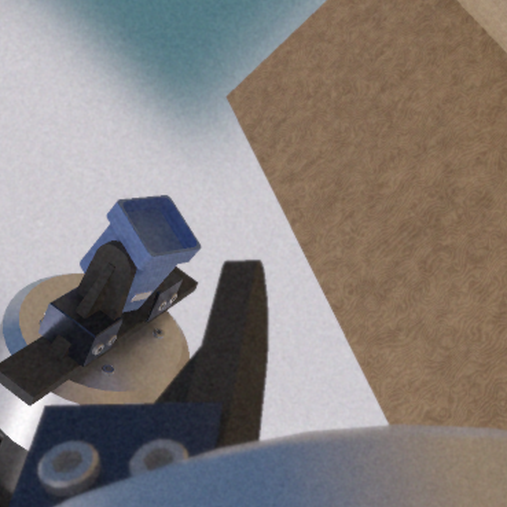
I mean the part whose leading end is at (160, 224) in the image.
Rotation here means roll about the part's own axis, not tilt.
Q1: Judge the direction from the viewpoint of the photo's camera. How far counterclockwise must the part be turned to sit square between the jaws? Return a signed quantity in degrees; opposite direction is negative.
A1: 17
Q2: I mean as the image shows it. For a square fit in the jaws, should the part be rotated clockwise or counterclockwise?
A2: counterclockwise
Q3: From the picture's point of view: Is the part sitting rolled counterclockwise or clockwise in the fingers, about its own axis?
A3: clockwise
